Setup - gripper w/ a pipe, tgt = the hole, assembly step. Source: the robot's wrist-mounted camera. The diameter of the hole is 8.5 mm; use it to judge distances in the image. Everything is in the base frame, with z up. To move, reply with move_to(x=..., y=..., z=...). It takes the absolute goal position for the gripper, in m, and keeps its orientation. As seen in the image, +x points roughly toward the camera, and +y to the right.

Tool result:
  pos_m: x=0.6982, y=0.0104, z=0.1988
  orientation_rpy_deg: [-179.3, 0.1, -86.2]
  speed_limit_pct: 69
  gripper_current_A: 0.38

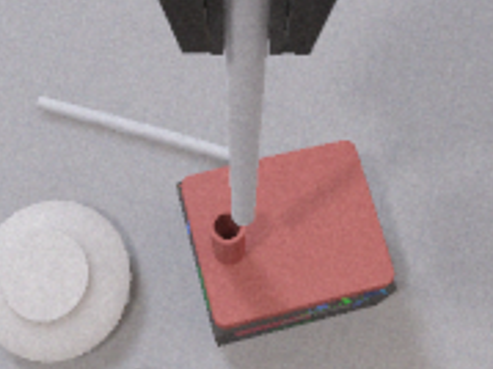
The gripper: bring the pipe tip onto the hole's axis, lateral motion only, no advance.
move_to(x=0.6964, y=0.0053, z=0.1988)
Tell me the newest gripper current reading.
0.38 A
